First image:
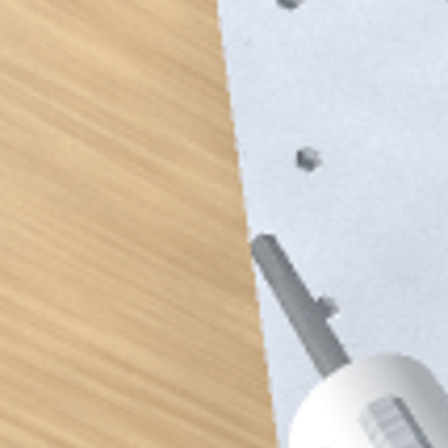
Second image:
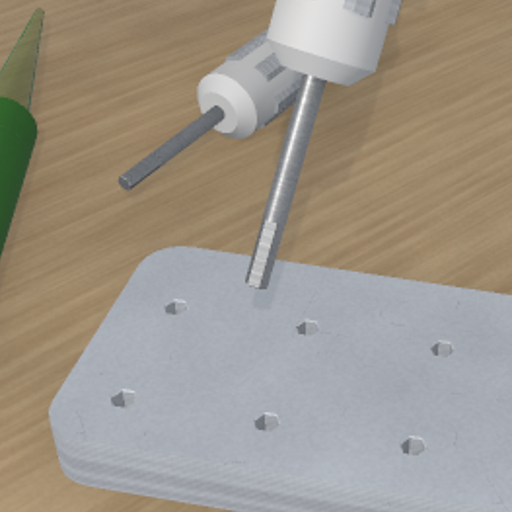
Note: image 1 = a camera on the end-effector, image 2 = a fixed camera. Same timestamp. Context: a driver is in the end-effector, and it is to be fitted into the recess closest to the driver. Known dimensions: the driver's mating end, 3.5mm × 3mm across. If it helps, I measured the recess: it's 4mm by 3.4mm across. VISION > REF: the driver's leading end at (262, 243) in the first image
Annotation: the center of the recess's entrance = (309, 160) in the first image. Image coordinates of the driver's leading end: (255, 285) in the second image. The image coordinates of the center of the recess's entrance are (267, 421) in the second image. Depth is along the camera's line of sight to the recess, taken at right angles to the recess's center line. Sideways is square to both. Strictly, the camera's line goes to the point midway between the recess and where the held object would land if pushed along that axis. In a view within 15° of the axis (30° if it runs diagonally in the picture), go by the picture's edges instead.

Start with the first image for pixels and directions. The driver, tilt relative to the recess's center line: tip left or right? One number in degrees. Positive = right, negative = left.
-31
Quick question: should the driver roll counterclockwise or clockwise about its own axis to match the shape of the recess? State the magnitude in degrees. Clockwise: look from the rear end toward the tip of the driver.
2° counterclockwise
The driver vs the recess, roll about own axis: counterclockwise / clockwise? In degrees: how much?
2° clockwise
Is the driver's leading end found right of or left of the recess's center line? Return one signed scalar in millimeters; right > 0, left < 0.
0
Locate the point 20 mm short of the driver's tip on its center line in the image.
(317, 336)
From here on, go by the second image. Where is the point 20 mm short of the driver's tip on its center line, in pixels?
(292, 154)
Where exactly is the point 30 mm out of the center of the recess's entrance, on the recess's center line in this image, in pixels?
(254, 275)
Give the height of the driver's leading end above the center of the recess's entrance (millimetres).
28
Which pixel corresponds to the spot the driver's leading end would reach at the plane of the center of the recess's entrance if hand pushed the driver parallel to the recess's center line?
(266, 419)
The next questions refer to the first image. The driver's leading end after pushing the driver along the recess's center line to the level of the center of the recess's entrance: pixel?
(312, 158)
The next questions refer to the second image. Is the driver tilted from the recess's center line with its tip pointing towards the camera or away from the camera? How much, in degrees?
26° towards
